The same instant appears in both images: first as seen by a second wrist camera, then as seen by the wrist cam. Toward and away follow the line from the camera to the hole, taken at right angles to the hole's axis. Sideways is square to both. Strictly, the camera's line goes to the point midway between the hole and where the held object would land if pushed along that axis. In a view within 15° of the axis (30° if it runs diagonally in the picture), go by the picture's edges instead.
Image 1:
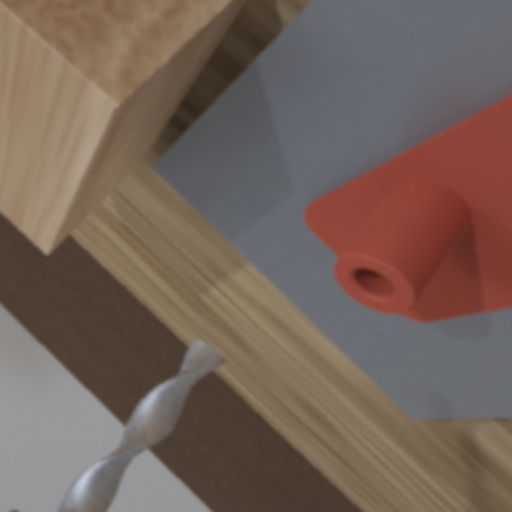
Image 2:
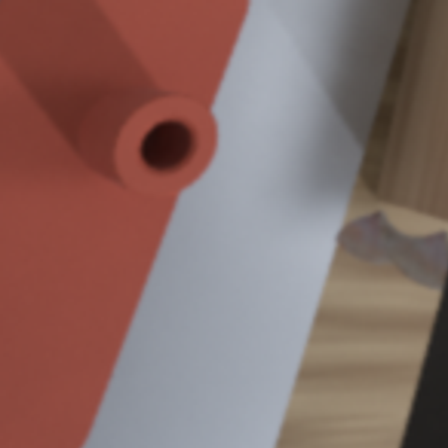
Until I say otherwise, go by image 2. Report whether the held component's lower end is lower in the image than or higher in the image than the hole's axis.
lower
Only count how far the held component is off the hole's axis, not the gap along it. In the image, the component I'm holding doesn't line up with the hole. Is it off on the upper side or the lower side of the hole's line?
lower
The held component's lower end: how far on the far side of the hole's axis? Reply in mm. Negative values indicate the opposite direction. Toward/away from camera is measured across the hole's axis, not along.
22
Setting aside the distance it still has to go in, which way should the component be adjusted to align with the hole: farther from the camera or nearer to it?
Nearer
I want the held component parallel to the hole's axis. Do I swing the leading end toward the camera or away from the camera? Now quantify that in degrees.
0.0 degrees
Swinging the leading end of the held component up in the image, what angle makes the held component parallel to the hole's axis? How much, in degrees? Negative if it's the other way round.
0.0
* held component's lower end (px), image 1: [210, 349]
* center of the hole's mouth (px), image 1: [371, 285]
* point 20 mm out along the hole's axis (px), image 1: [327, 345]
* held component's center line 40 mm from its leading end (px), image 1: [85, 501]
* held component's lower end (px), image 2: [356, 229]
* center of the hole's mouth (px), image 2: [168, 145]
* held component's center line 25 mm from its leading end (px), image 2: [431, 256]
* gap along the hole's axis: 44 mm
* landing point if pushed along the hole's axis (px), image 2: [261, 194]
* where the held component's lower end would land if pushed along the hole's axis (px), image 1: [320, 214]
